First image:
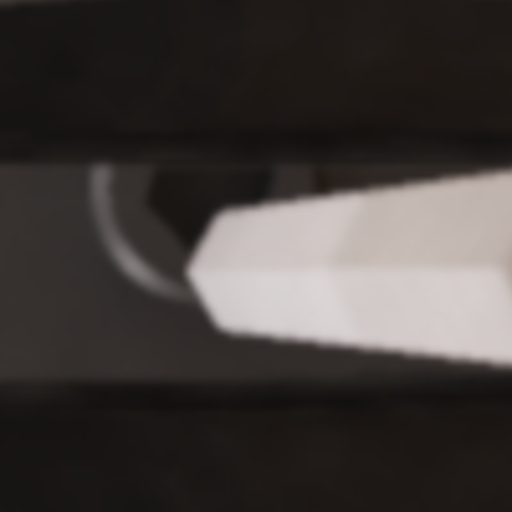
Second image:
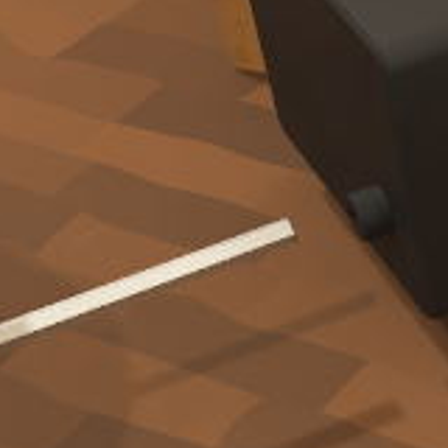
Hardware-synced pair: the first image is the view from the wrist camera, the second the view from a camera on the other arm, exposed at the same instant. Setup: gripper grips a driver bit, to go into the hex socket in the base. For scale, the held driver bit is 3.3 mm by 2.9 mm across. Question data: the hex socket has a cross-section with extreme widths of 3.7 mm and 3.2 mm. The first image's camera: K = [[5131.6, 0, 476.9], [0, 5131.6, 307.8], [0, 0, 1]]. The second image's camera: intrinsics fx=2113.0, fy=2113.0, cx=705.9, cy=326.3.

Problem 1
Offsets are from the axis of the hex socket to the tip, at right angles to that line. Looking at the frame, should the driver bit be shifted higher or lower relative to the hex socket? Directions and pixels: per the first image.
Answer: Higher
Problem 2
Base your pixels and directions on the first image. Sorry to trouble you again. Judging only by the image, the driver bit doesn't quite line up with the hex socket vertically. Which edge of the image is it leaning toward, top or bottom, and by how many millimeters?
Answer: Bottom, 2.2 mm
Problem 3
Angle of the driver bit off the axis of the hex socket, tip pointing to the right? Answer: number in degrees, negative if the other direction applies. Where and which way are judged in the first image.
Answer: 0.2
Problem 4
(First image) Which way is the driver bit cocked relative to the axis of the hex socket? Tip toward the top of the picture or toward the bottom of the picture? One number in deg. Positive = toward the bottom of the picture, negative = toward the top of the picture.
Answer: 0.4
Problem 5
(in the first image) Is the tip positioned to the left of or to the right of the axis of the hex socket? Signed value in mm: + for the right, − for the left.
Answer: 0.4
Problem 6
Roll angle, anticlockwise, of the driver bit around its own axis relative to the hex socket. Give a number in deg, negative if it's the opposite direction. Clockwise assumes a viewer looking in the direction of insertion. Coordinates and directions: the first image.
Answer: -12.9
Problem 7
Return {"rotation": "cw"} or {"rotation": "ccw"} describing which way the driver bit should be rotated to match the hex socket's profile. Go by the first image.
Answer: {"rotation": "ccw"}
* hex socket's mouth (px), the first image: (211,187)
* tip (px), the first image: (252,270)
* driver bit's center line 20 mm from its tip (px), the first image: (336,269)
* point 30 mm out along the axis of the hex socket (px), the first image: (333,172)
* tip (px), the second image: (292,230)
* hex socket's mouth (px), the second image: (354,219)
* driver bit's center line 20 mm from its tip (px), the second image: (136,288)
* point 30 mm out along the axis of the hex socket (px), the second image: (120,305)
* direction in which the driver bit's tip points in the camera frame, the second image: [0.86, -0.36, 0.35]
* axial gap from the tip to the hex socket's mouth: 7.4 mm
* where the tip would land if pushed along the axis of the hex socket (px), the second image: (347,209)
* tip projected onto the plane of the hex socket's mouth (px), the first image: (227,269)
